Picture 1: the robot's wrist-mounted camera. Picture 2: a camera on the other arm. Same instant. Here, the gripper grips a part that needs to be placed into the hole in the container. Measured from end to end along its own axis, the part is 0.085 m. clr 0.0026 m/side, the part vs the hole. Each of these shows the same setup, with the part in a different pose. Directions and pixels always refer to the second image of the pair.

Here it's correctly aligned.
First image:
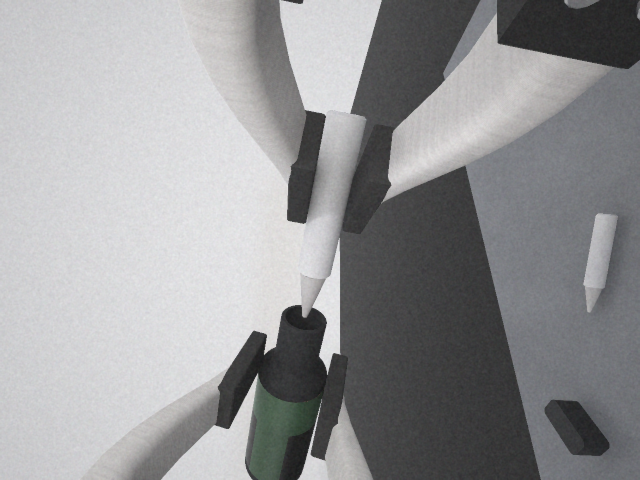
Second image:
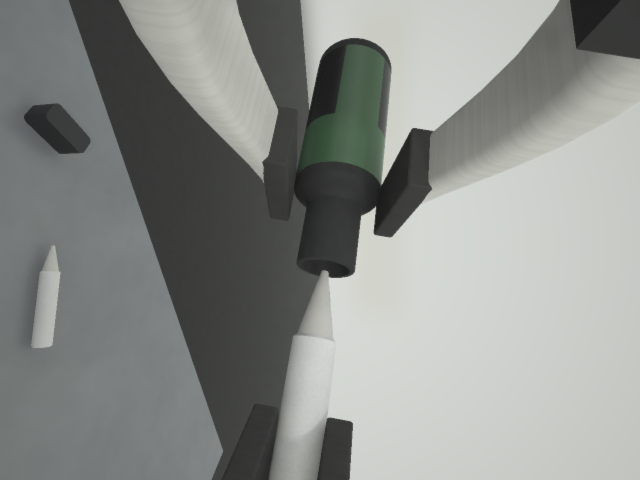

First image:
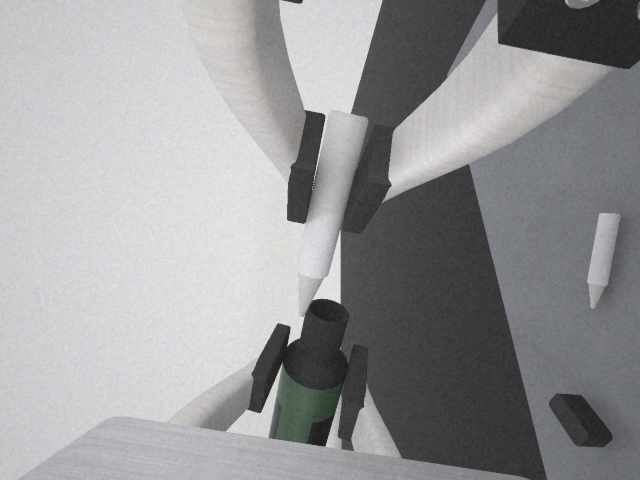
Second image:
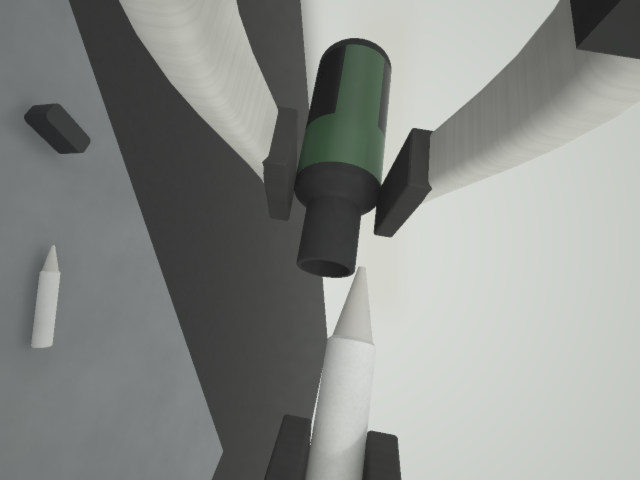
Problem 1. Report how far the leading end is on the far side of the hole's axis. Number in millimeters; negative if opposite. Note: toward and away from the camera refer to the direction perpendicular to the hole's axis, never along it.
-10.4
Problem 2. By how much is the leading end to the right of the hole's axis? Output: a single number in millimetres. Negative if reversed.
11.9
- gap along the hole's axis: 1.4 mm

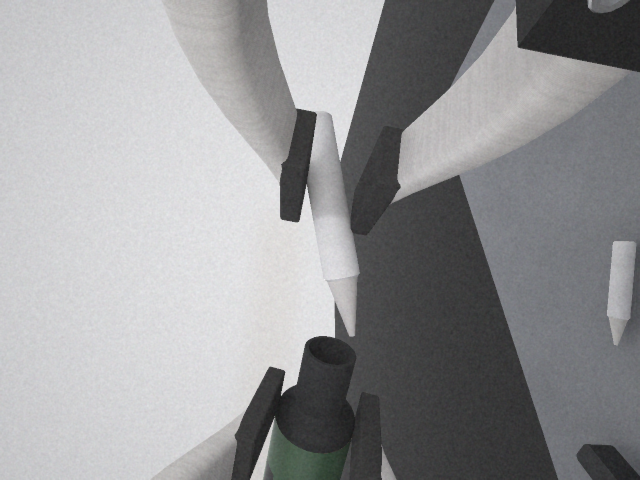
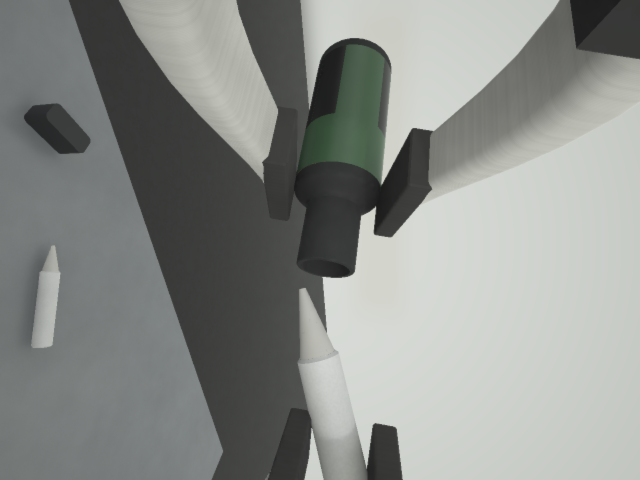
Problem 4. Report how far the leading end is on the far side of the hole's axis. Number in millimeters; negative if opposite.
1.0
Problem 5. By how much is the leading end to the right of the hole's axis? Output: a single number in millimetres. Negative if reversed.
-6.7
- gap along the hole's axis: 8.0 mm

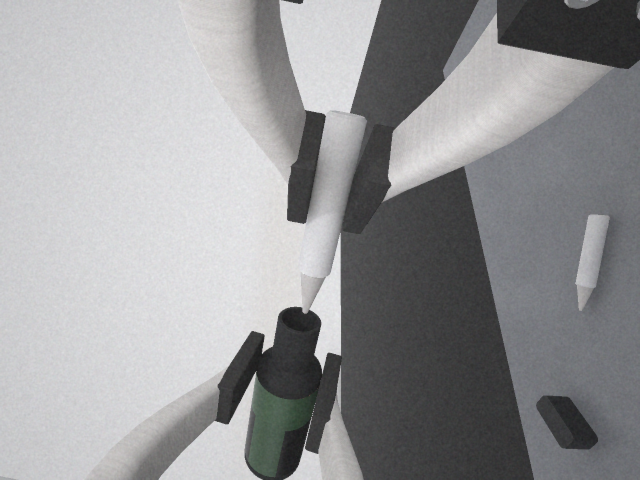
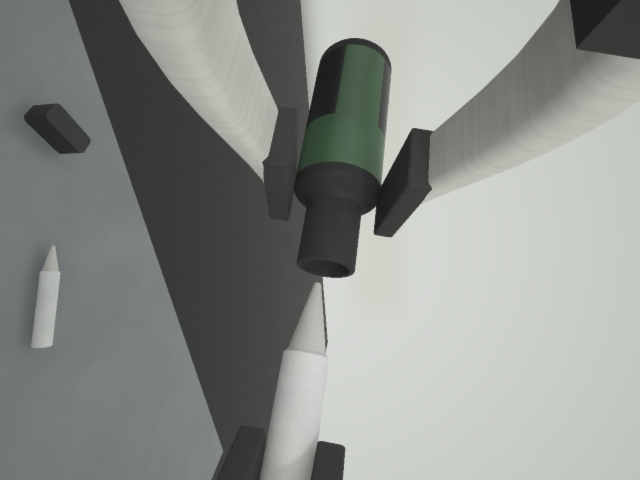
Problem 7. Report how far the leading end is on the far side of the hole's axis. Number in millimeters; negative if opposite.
-2.2
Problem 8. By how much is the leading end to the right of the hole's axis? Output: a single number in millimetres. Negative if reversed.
-1.8
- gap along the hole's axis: 6.3 mm

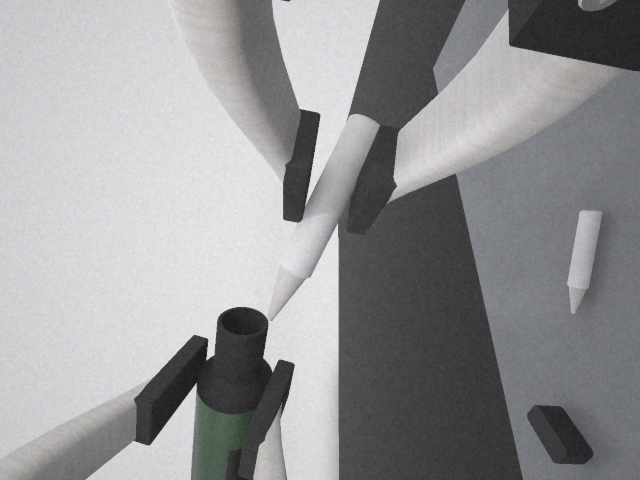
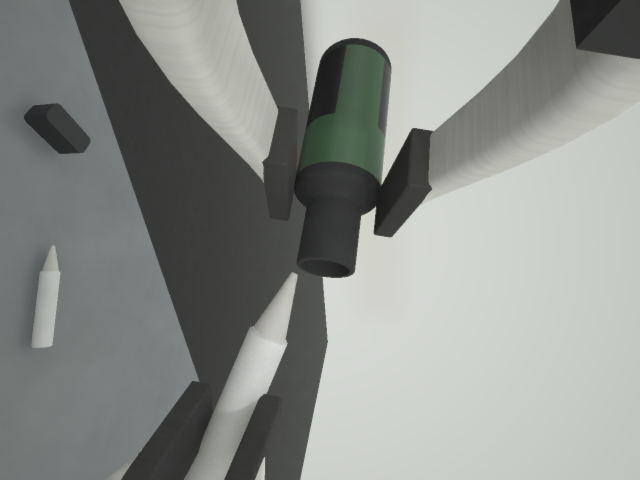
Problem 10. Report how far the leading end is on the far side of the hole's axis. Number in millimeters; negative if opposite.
1.5
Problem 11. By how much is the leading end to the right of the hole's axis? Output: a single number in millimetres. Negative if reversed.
-10.2
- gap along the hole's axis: 3.0 mm
